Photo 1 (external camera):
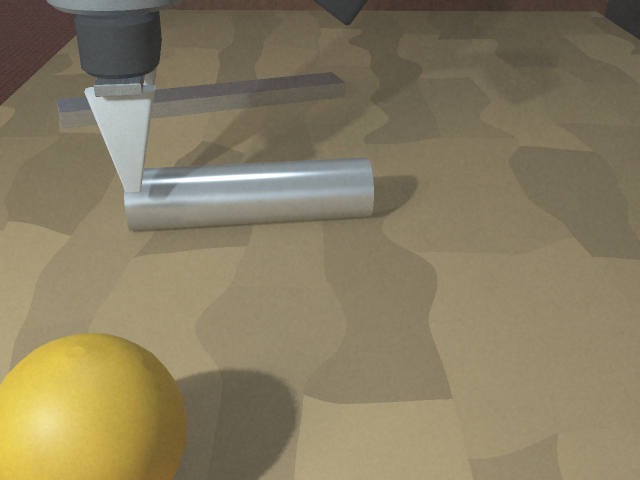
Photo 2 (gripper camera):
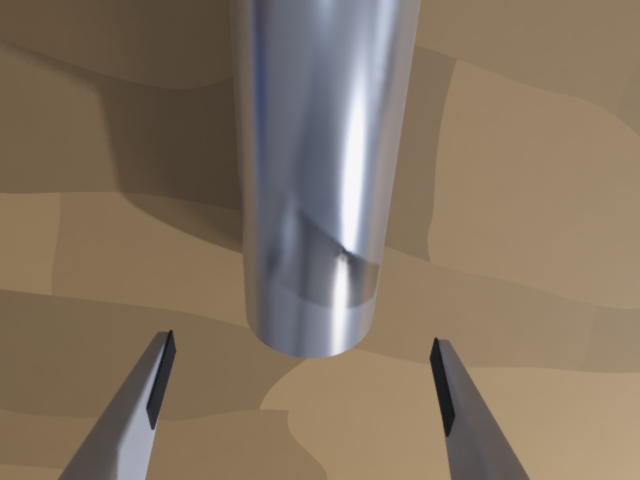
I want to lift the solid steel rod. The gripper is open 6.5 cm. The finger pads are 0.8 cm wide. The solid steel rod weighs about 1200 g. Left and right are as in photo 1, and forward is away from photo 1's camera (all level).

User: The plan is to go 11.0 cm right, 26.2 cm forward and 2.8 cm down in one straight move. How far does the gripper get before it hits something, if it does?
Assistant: About 3.0 cm
